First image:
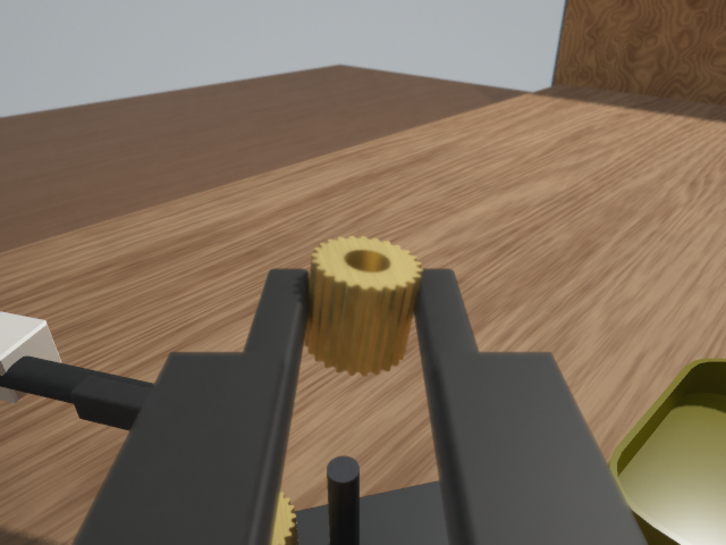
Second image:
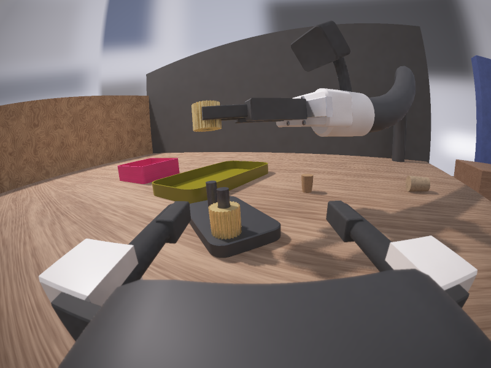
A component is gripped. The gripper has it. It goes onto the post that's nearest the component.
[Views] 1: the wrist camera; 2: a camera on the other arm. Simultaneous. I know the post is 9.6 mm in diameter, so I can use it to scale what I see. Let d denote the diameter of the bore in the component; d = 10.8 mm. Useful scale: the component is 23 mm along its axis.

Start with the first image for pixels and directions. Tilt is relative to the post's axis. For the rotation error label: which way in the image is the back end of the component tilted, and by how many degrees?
Right, 7°
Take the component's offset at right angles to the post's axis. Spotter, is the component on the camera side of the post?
Yes
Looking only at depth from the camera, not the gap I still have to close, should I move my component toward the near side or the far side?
Toward the far side.
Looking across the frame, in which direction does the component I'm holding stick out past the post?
To the right.
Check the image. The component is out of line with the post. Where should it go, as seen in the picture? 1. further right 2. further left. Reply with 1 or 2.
2
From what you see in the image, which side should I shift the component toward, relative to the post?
The left
